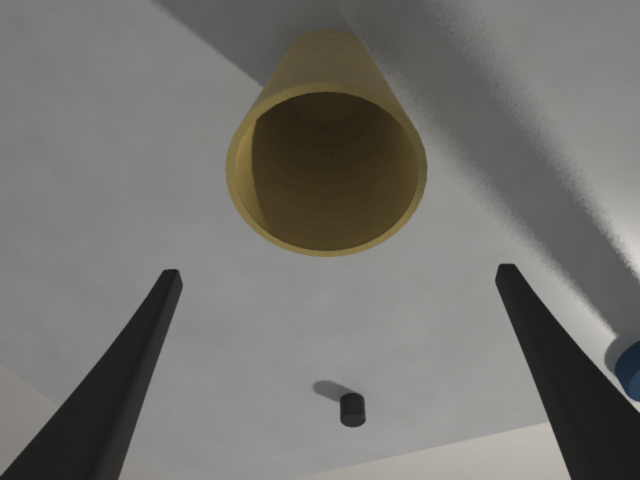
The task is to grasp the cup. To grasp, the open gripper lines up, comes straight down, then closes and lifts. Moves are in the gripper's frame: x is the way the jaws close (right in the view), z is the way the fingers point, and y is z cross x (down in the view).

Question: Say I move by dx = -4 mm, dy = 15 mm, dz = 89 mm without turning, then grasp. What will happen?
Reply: It's held firmly, and lifts cleanly.
